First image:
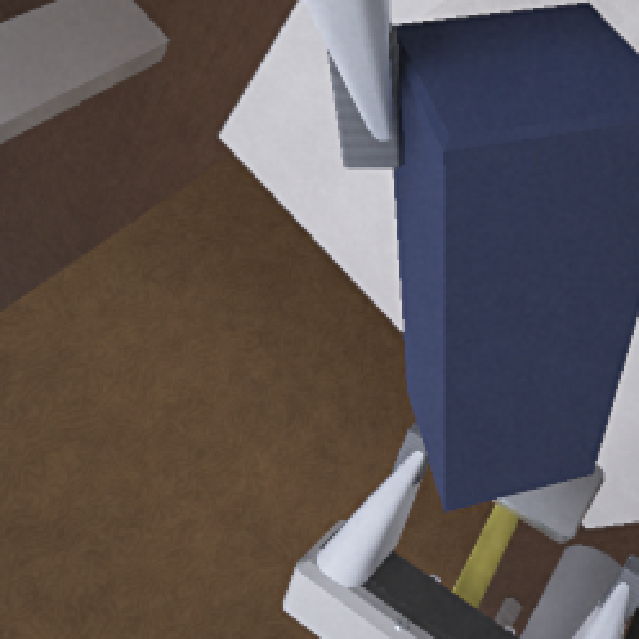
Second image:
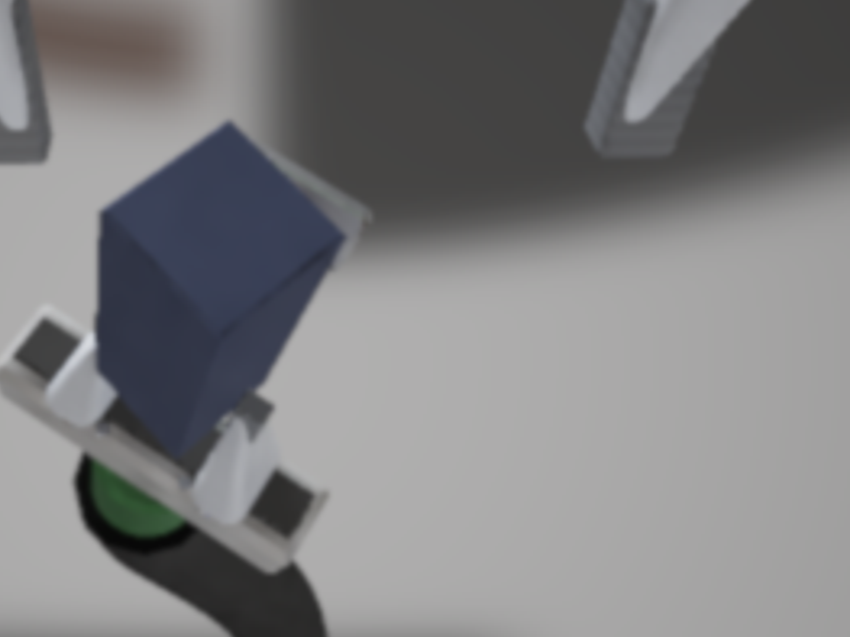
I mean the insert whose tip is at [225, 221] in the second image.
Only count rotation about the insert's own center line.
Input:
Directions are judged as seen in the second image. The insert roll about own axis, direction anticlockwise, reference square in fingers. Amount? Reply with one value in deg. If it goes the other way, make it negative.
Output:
-15
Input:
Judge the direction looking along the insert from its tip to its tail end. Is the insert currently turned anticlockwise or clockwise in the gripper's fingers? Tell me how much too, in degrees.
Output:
Clockwise, 15°
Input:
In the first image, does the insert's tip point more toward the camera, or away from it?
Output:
Away
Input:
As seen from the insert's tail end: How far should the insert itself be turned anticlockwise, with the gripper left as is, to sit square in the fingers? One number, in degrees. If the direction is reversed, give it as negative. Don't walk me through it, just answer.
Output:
-15
